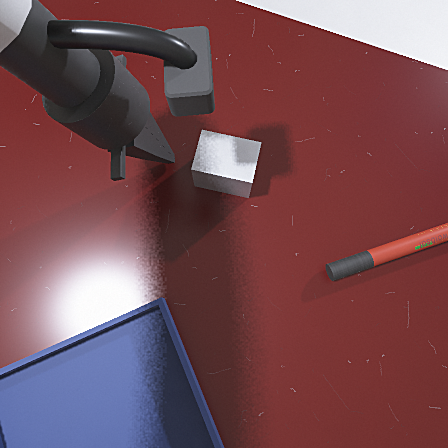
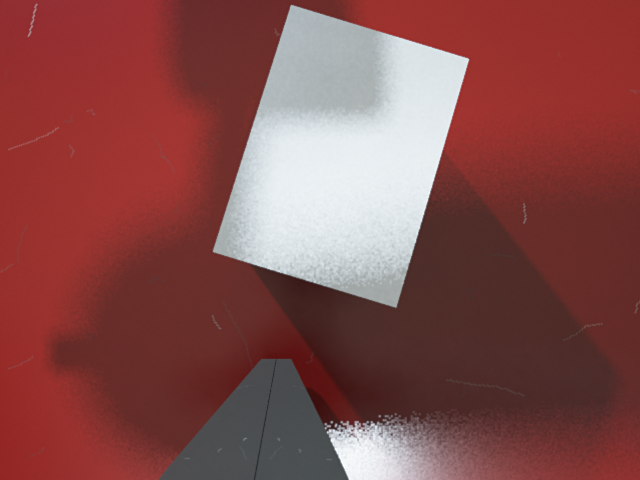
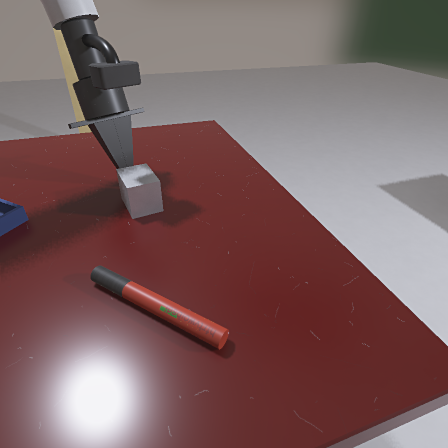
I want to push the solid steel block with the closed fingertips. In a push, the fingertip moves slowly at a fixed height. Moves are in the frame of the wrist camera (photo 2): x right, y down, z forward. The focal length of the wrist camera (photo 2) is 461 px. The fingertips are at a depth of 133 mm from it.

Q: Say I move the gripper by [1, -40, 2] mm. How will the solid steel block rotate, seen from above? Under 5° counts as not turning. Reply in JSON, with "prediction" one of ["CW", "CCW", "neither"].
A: {"prediction": "CW"}
